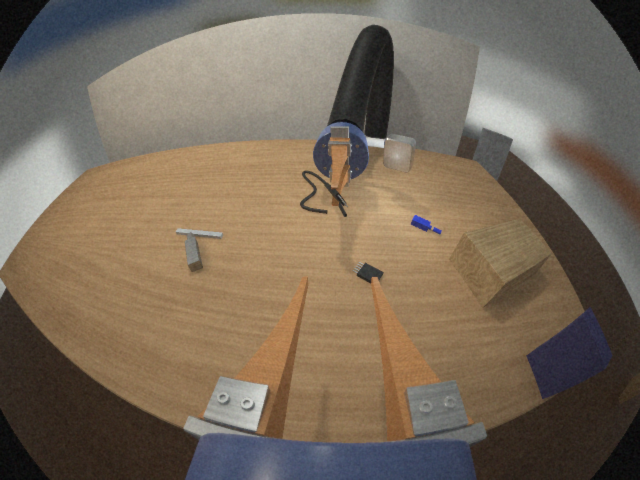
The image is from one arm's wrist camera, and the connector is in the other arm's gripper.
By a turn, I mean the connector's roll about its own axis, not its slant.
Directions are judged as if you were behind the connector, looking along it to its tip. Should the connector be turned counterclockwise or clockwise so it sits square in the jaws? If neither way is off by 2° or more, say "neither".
Counterclockwise
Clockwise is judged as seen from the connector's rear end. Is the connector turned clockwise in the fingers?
Yes
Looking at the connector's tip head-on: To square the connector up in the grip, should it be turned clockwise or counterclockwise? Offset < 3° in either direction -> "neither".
Clockwise
